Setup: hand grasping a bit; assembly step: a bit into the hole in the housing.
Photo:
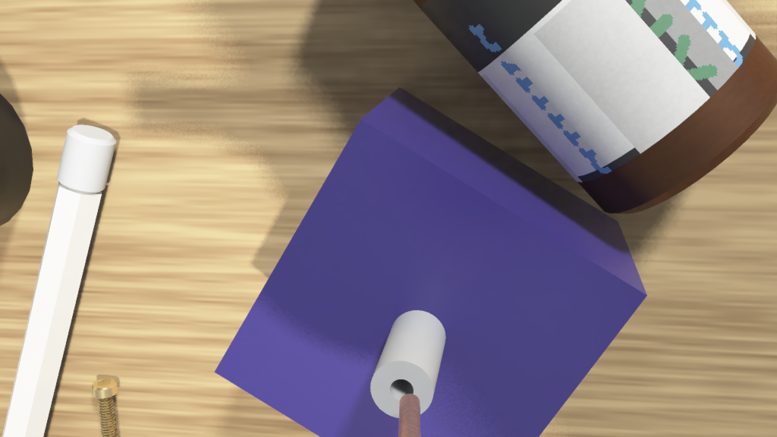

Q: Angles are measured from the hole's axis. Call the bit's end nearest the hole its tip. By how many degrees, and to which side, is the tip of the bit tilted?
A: 7.3° to the left
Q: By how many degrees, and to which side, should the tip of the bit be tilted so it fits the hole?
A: 7.3° to the right
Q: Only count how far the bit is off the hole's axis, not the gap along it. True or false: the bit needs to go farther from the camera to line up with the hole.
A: True
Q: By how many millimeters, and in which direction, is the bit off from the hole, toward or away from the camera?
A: 1.5 mm toward the camera
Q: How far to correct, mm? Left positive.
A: 1.6 mm
